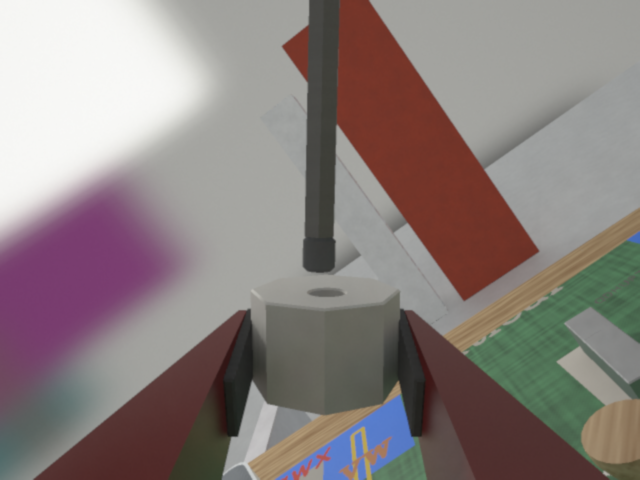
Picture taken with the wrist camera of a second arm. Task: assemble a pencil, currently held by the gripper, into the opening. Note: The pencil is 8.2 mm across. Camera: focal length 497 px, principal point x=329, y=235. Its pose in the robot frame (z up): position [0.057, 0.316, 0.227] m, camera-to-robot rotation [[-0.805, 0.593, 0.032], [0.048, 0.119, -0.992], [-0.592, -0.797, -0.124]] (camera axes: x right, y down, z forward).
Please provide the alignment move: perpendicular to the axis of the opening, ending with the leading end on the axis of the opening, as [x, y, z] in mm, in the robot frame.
[-1.7, 0.0, -1.2]

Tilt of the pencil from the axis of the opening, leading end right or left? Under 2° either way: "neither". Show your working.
Leading end at x=318, y=270
50 mm back along its center line: x=323, y=65
If it were straight, that would be at x=318, y=64
The difference has a component of 5.2 px right
At about 4.17 px/mm, that's 5.2 / 4.17 = 1.2 mm
Its tail end leans asin(1.2 / 50) = 1° that way, so its leading end points left
So: neither

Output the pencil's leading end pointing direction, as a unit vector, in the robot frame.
[0.61, 0.02, -0.79]

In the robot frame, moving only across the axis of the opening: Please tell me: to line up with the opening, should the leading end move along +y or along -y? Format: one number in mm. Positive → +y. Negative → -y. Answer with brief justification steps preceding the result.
Move right ≈ 2.1 mm, along [-0.81, 0.03, -0.59]
Move farther from the camera ≈ 0.1 mm, along [-0.03, -1.00, -0.02]
y: 2.1 × 0.03 + 0.1 × -1.0 = 0.0 mm
So: 0.0

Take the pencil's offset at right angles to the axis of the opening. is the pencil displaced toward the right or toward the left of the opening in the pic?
toward the left

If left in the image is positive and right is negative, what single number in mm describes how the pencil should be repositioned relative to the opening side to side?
-2.1 mm

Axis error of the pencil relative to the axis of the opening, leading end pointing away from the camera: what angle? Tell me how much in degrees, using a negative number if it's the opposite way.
-1

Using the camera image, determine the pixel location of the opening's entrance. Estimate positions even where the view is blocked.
x=326, y=292

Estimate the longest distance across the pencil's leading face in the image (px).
25 px

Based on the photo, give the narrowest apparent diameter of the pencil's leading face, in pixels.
4 px

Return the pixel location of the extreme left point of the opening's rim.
x=308, y=292

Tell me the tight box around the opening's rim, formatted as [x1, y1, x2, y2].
[308, 288, 345, 296]

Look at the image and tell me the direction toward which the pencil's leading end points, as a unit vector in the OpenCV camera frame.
[-0.02, 0.99, 0.10]

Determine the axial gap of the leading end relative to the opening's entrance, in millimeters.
5.6 mm

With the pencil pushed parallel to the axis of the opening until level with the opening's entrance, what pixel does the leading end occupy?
x=318, y=292

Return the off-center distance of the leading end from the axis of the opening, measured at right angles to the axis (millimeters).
2.1 mm
